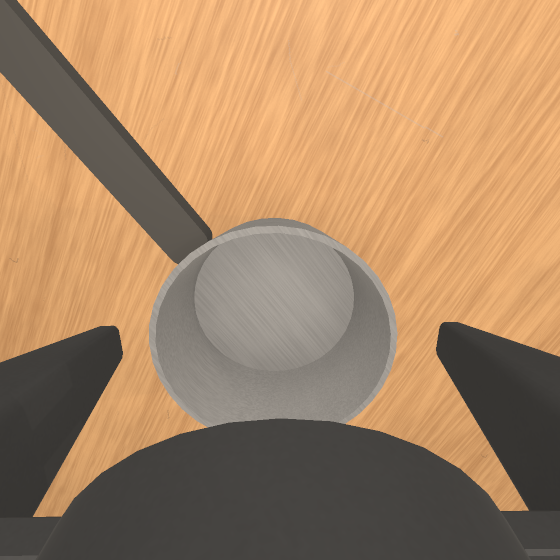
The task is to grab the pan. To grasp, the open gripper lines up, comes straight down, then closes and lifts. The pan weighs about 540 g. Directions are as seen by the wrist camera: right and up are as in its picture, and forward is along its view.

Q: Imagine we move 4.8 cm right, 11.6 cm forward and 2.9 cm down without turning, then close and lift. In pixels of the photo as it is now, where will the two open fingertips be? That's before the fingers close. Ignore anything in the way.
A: [283, 355] and [432, 354]

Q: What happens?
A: It swings in the fingers, since they grip too far from its center of mass.
